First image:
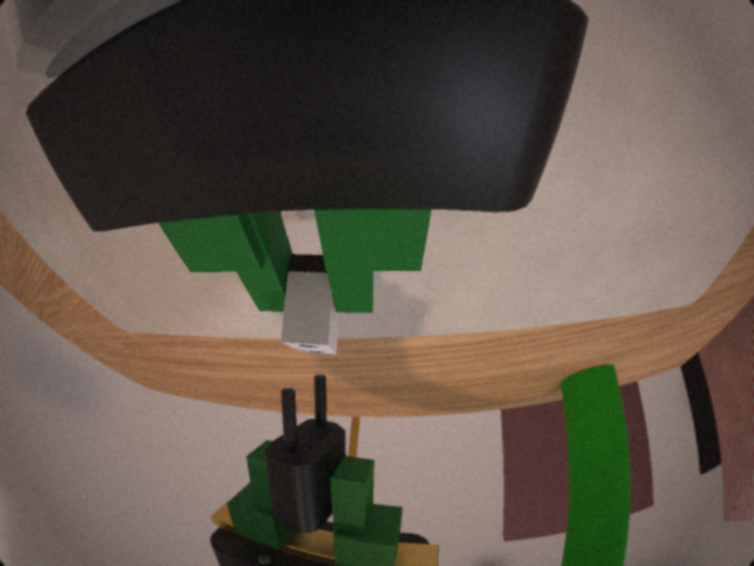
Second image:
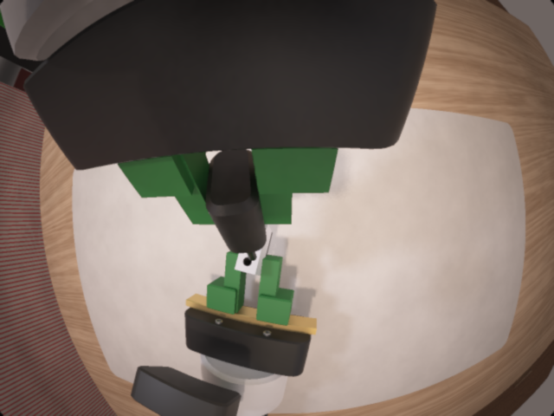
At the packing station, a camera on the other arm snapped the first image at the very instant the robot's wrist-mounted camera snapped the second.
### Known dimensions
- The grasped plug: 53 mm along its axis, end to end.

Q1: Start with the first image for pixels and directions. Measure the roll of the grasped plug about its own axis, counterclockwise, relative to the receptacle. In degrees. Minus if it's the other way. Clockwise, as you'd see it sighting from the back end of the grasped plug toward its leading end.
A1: 22
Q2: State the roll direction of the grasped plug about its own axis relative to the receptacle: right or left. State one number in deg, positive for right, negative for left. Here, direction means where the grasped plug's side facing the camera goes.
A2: -22
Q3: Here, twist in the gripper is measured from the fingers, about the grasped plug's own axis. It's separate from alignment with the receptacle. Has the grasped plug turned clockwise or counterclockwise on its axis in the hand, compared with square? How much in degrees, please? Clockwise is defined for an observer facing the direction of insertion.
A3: Counterclockwise, 9°
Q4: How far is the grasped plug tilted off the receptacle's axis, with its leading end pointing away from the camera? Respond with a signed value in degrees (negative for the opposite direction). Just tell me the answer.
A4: -15
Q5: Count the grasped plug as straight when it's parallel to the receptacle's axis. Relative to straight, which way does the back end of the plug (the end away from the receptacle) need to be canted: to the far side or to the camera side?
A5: Camera side
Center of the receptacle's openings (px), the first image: (313, 349)
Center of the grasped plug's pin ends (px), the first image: (305, 381)
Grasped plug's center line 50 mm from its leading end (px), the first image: (312, 503)
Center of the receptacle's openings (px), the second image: (251, 246)
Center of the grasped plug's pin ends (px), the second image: (251, 241)
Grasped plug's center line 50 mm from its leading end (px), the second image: (232, 178)
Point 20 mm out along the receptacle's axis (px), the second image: (243, 239)
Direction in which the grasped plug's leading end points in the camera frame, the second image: [0.04, 0.58, 0.82]
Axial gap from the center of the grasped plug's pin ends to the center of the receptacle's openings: 11 mm
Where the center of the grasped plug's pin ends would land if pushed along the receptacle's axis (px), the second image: (255, 245)
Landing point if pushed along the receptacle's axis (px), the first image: (307, 349)
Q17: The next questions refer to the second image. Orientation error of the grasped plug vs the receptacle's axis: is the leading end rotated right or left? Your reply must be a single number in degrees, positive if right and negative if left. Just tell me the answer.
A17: -3
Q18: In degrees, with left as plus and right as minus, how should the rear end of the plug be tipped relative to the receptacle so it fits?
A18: +3°
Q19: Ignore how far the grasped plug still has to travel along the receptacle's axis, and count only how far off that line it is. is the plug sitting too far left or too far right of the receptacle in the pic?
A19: too far right
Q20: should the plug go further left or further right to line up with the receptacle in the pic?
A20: further left
